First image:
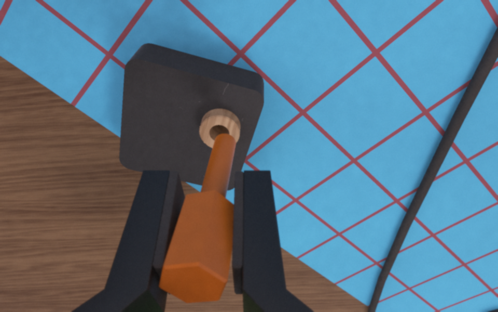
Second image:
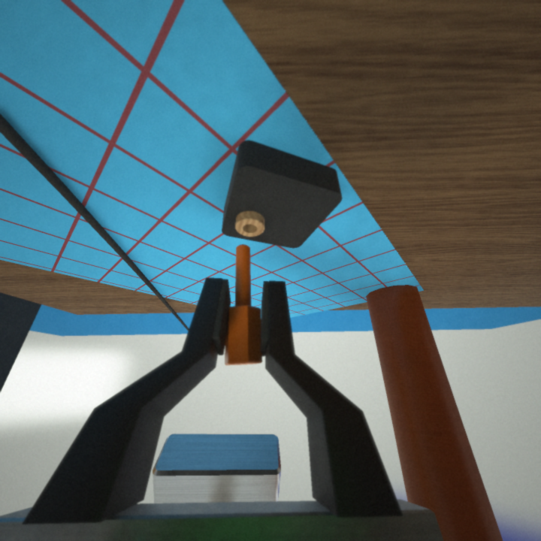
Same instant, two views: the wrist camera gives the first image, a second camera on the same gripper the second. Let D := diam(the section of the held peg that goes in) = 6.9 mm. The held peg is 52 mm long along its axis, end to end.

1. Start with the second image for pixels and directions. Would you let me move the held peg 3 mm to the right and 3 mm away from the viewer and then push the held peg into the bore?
Not yet. That move goes the wrong way. Swing the held peg's back end 2° to the left, pivoting on its tip. Shift the held peg 3 mm to the right and 3 mm toward the viewer. Then slide it straight in.
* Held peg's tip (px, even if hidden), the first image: (225, 141)
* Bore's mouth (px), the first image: (219, 133)
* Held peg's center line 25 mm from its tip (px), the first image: (213, 193)
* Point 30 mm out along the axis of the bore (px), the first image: (208, 191)
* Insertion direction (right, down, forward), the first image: [0.03, -0.60, 0.80]
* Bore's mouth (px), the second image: (249, 228)
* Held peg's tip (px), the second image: (243, 247)
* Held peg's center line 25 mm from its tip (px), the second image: (243, 296)
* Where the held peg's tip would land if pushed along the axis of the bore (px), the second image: (243, 232)
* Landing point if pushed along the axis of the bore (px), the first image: (227, 126)
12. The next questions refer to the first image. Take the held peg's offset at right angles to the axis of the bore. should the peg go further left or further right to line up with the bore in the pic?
further left
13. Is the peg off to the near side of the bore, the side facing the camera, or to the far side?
near
